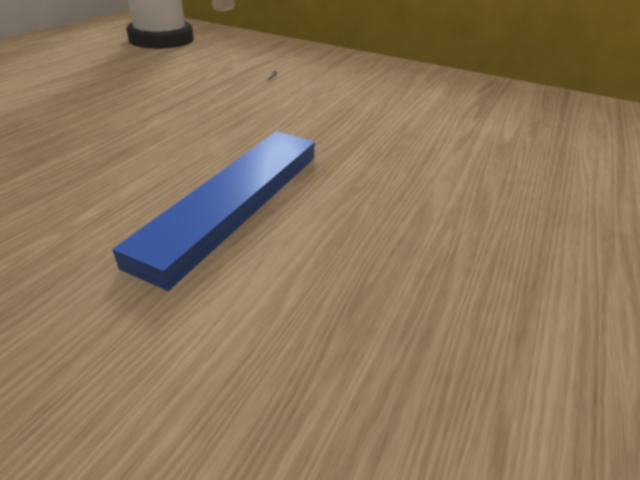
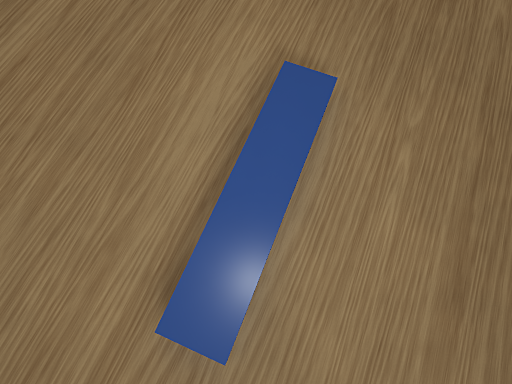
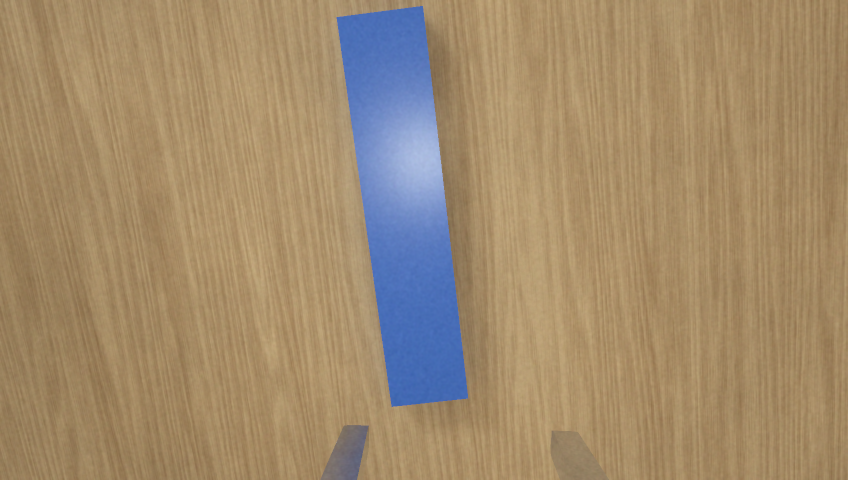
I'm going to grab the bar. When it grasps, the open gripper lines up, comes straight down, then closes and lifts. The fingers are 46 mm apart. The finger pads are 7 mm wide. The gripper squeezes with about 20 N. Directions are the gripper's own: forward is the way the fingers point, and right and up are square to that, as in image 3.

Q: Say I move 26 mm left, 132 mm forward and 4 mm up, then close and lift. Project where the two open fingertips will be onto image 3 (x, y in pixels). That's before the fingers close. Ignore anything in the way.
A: (344, 284) and (439, 286)

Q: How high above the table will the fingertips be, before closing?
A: 7 mm

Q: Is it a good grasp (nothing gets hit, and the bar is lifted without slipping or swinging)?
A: No

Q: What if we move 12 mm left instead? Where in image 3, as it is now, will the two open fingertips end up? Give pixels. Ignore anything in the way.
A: (322, 433) and (504, 438)
